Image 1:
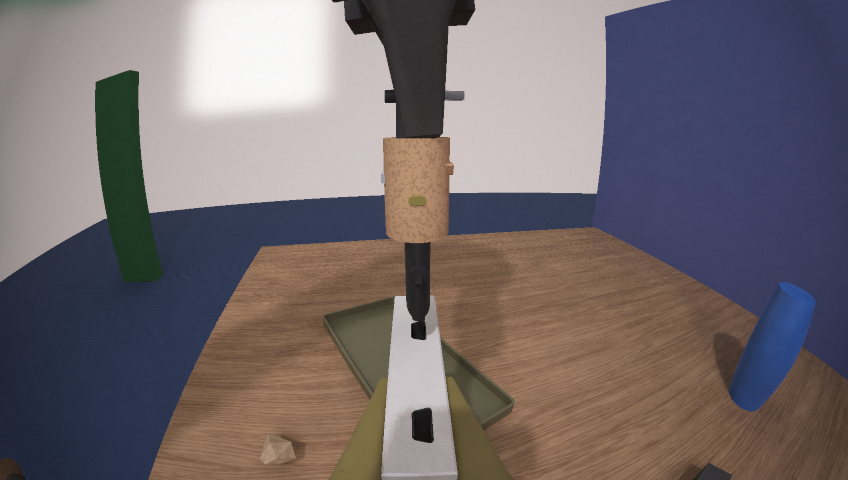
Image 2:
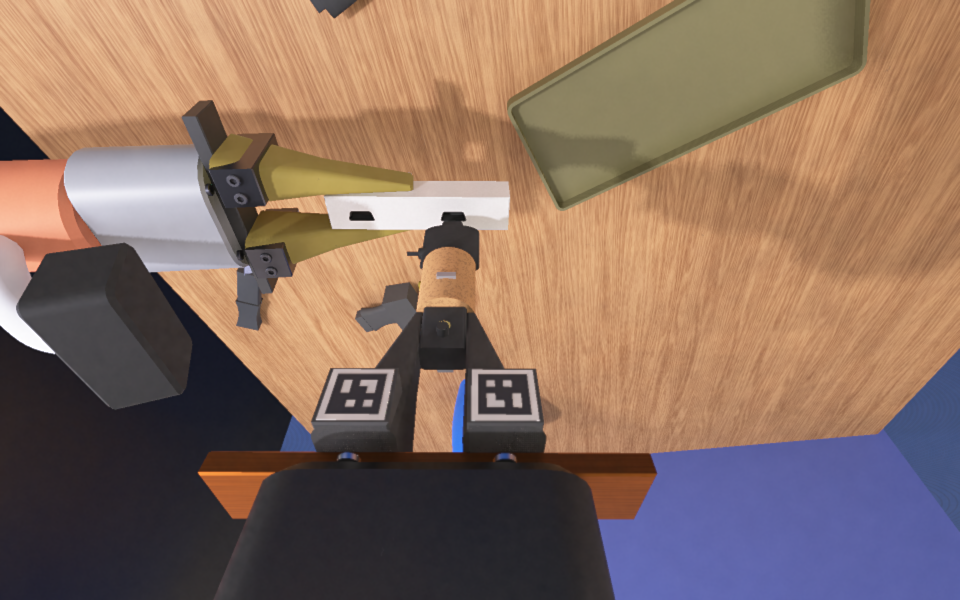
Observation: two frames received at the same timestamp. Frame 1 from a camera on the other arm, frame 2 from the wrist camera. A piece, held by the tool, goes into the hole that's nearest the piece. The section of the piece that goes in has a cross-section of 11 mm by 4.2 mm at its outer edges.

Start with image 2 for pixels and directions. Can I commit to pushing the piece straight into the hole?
Yes. It's lined up and straight, so push it straight in.
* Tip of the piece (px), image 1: [418, 313]
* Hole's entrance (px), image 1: [418, 330]
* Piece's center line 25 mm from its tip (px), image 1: [417, 247]
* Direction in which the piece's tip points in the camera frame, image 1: [0.00, 0.94, 0.34]
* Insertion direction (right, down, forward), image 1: [0.00, 0.94, 0.34]
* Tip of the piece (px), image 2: [452, 225]
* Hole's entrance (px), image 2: [453, 216]
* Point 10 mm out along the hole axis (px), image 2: [452, 228]
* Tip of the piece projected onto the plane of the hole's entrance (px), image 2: [453, 216]
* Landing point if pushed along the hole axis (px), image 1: [418, 330]
